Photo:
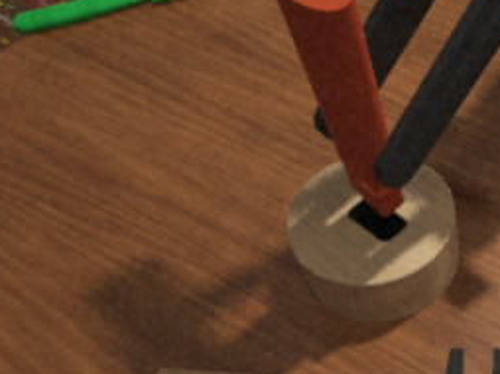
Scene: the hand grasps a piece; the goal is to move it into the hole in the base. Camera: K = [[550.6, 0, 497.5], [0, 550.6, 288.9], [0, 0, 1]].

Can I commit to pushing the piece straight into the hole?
No. Swing the piece's tail end 8.0 deg away from the viewer, pivoting on its leading end. Turn it 6.5 deg anticlockwise, as seen from its tail end. Move the piece 2.8 mm to the left and 1.1 mm toward the viewer. Then guide it straight in.
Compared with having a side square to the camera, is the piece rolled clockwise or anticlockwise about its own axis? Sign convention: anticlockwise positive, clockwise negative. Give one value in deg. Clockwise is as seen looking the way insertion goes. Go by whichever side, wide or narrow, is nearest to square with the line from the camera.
24.3
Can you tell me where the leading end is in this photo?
[378, 194]
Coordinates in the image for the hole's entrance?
[377, 218]
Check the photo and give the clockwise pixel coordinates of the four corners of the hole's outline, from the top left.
[344, 214], [369, 193], [410, 222], [386, 244]
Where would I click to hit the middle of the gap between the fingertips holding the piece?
[354, 159]
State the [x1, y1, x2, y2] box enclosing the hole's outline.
[344, 193, 410, 244]
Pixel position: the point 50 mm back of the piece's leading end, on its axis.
[347, 99]
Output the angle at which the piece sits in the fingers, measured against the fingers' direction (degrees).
60.8 deg
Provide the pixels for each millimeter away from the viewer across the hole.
2.0
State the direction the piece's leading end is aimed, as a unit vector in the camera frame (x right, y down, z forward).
[-0.02, 0.39, 0.92]
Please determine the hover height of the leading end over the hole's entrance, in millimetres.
12.0 mm
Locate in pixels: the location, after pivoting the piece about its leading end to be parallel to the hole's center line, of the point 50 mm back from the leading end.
[348, 81]
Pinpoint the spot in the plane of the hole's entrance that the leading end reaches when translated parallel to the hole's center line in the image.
[383, 214]
